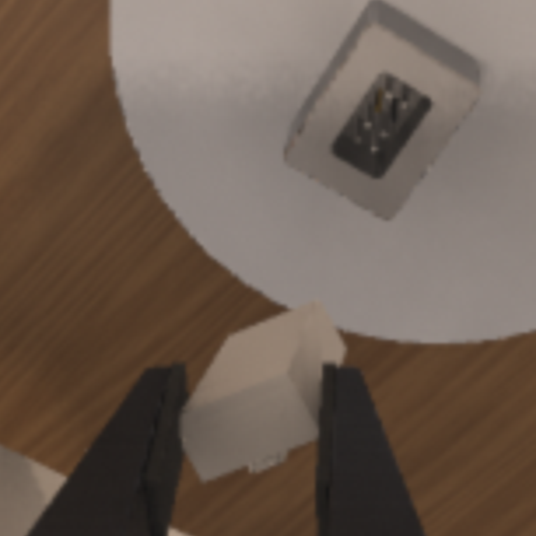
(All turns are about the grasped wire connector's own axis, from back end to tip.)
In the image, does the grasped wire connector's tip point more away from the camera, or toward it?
Away
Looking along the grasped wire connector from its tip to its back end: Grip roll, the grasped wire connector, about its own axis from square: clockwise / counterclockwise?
Clockwise
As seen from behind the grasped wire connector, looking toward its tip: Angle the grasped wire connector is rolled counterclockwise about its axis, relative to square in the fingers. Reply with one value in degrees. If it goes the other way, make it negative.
26
